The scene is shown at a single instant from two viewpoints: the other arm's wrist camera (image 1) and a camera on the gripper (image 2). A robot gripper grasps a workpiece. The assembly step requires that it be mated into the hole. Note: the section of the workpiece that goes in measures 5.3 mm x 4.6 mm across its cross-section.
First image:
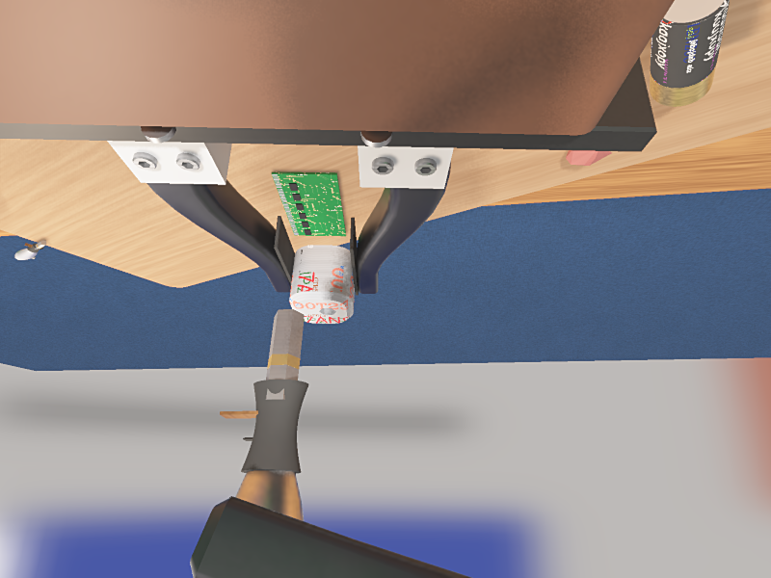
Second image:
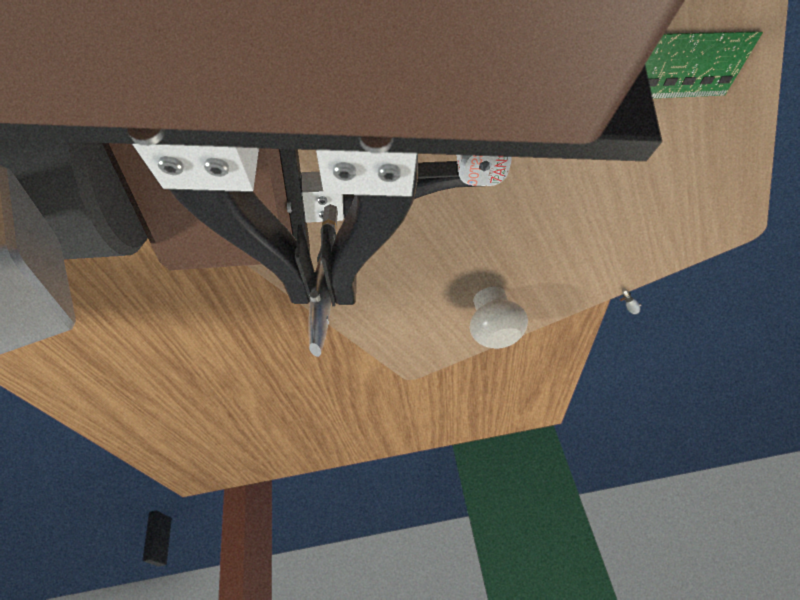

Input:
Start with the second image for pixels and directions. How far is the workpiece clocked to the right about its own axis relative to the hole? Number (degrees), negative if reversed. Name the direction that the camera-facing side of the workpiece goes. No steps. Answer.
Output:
-7
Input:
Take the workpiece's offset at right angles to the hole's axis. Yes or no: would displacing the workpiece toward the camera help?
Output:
No
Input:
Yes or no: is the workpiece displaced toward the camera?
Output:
Yes
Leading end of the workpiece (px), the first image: (289, 314)
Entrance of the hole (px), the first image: (327, 311)
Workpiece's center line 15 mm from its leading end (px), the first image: (279, 401)
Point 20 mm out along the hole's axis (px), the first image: (322, 374)
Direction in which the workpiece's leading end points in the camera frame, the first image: [0.01, -0.88, 0.48]
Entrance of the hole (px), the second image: (485, 166)
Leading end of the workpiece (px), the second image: (331, 209)
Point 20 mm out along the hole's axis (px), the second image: (490, 199)
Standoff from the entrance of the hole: 29 mm
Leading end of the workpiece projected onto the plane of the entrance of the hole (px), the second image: (337, 158)
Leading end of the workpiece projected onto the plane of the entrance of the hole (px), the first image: (305, 182)
